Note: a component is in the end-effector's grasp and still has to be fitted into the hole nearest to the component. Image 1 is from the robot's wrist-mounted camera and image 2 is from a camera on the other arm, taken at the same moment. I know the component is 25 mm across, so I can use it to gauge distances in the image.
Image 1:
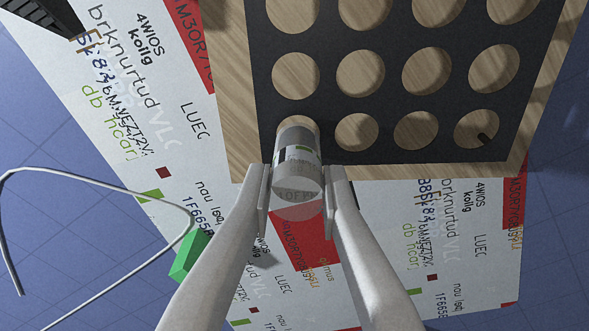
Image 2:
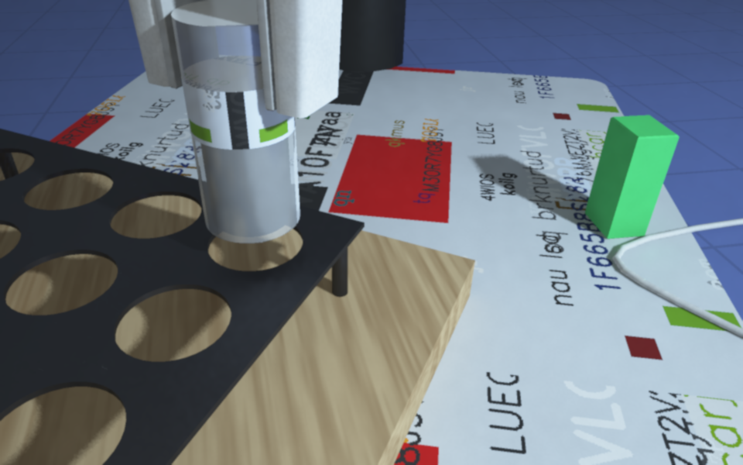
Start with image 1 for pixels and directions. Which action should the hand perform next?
It's lined up and straight, so slide it straight in.
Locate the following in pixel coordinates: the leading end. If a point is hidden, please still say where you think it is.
(297, 141)
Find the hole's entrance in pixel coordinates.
(298, 135)
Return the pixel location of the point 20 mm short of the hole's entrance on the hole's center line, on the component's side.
(297, 152)
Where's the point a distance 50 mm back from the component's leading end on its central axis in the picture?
(296, 194)
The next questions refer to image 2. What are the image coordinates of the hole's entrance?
(255, 242)
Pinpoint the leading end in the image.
(253, 219)
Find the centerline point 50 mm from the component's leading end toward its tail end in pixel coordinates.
(232, 30)
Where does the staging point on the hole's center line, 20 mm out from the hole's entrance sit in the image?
(248, 178)
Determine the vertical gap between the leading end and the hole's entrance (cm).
0.7 cm
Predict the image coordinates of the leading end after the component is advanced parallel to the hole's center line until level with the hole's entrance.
(256, 242)
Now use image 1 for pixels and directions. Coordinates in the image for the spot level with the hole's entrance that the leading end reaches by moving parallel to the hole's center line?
(297, 135)
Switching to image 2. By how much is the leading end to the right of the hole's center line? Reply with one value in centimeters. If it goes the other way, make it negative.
0.0
